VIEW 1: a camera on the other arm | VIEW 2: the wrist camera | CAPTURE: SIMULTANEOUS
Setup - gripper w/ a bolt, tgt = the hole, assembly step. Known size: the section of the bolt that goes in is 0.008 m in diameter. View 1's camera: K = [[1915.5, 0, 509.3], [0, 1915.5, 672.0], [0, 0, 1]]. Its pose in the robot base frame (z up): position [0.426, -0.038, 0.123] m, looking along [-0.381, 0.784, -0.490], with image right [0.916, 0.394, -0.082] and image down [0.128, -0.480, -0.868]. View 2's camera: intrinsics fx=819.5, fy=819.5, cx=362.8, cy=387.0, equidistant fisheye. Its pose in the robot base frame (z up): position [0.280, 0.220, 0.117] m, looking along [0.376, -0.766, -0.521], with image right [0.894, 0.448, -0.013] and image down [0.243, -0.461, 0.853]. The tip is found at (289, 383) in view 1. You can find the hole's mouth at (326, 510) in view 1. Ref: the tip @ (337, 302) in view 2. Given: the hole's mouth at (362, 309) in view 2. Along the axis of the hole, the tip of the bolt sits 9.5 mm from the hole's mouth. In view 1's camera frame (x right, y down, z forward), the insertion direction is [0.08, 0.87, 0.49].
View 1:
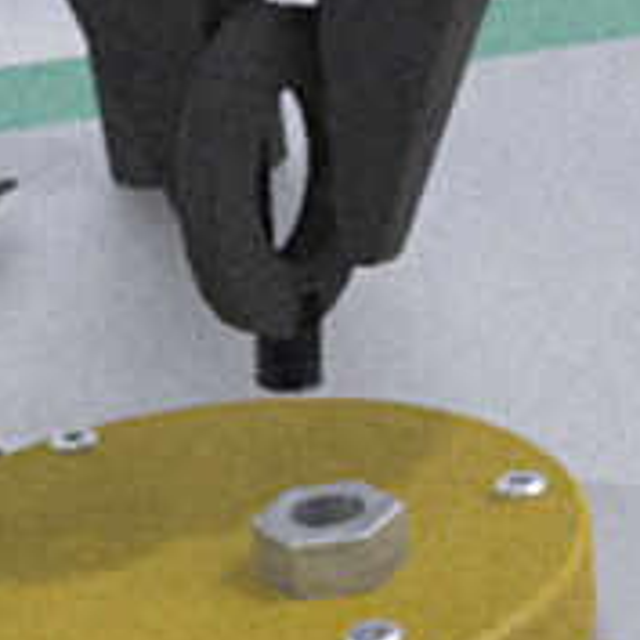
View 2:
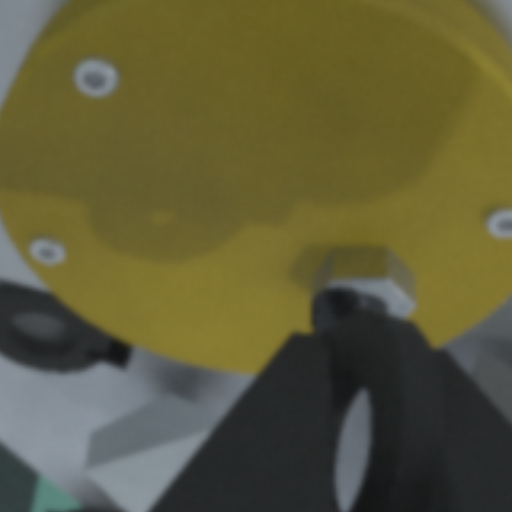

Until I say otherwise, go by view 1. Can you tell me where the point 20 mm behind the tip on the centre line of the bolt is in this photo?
(283, 205)

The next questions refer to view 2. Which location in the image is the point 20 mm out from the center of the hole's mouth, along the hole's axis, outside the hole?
(360, 419)

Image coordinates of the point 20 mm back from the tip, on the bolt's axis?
(349, 426)

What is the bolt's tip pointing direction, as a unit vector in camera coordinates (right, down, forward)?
[-0.09, -0.83, 0.55]

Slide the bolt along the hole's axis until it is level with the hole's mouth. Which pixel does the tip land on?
(339, 250)

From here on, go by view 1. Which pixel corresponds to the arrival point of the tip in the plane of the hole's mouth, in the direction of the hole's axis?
(301, 462)

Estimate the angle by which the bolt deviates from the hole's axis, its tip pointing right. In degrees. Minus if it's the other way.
-6

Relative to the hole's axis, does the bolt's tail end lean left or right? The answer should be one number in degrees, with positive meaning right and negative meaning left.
6

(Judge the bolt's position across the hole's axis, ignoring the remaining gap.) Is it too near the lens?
No

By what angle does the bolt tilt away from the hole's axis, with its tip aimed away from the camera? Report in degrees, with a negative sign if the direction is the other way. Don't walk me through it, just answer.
-2

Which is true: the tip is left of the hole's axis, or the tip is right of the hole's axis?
Left

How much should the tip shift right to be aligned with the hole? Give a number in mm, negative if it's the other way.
2
